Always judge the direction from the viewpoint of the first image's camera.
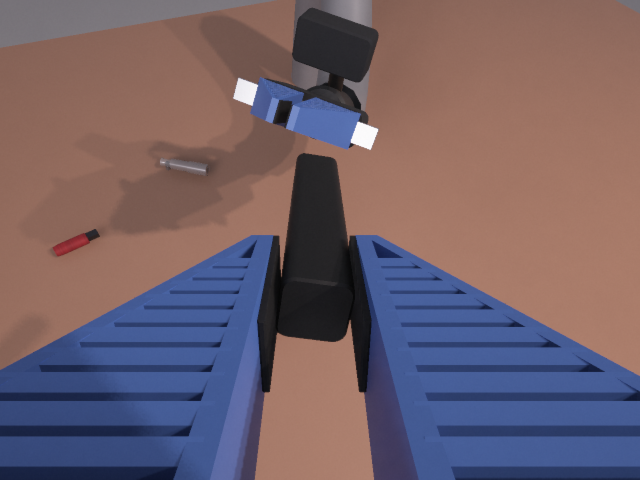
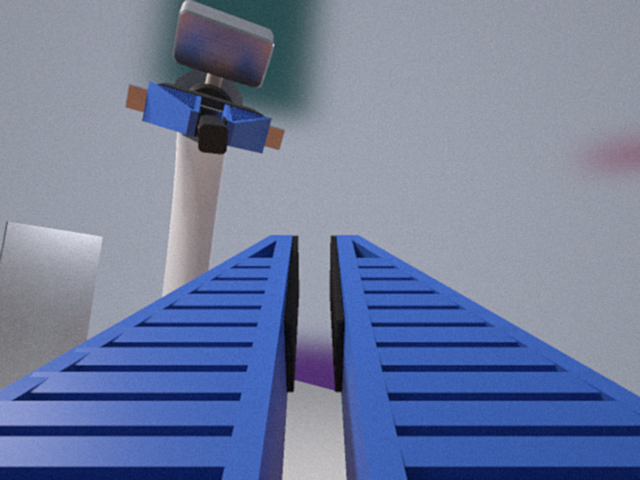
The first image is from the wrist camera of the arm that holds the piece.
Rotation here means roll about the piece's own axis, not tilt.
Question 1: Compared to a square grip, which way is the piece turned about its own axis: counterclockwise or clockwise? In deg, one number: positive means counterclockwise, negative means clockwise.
-9
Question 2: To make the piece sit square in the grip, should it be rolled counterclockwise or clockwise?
counterclockwise
